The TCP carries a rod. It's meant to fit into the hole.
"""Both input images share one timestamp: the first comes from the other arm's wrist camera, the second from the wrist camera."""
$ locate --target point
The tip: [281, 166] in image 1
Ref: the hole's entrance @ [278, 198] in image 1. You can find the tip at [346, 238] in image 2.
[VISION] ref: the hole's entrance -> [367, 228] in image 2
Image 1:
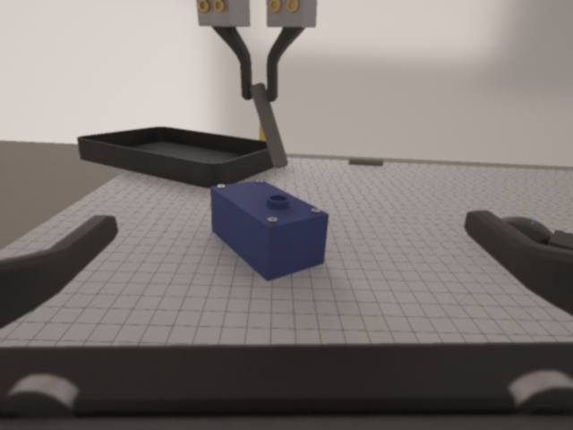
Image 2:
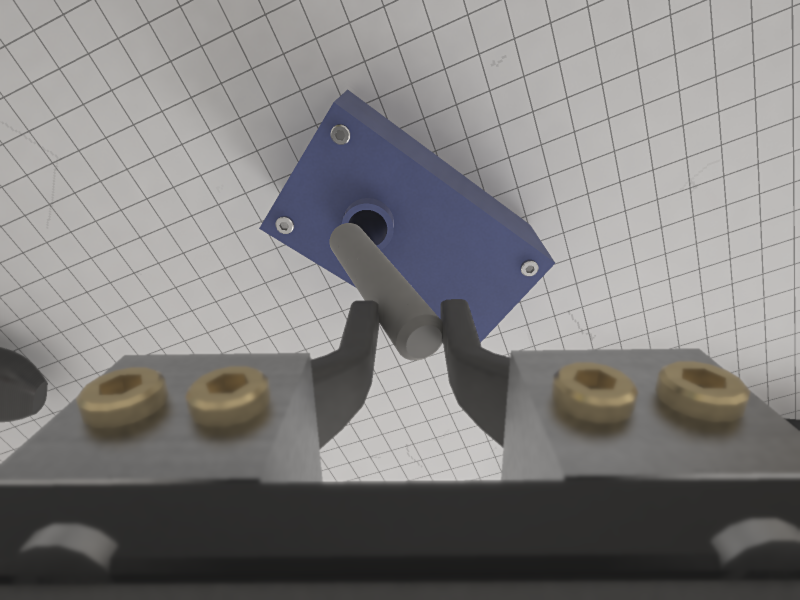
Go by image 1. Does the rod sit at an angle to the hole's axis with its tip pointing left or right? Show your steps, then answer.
Tip at [281, 166]
30 mm back along its center line: [265, 113]
If it were straight, that would be at [284, 111]
The difference has a component of 19.2 px left
At about 1.88 px/mm, that's 19.2 / 1.88 = 10.2 mm
Its back end leans asin(10.2 / 30) = 20° that way, so its tip points right
Answer: right

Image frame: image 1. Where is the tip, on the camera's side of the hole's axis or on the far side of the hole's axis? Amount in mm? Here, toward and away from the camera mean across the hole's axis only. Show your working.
Image 1: tip at [281, 166], hole at [278, 198]
Image 2: tip at [346, 238], hole at [367, 228]
Let g be the gap along the axis, d the offset away from image 1's camera, and s the offset to the right in image 1
s ≈ 1.2 mm
In image 1 it looks 17.5 mm out along the axis: 0.94 g + 0.33 d = 17.5
In image 2 it looks 3.2 mm out along the axis: 0.35 g + 0.78 d + 0.51 s = 3.2
Solving: g = 20.7 mm, d = -6.0 mm
Answer: camera's side, 6.0 mm

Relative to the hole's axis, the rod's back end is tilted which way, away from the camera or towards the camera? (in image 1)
away
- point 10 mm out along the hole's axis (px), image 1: [279, 182]
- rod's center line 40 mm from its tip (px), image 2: [411, 325]
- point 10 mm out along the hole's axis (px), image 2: [364, 242]
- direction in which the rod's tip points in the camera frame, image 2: [-0.36, -0.46, 0.81]
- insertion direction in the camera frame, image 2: [0.00, -0.49, 0.87]
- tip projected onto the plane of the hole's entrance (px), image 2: [354, 210]
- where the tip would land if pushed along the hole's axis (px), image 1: [280, 201]
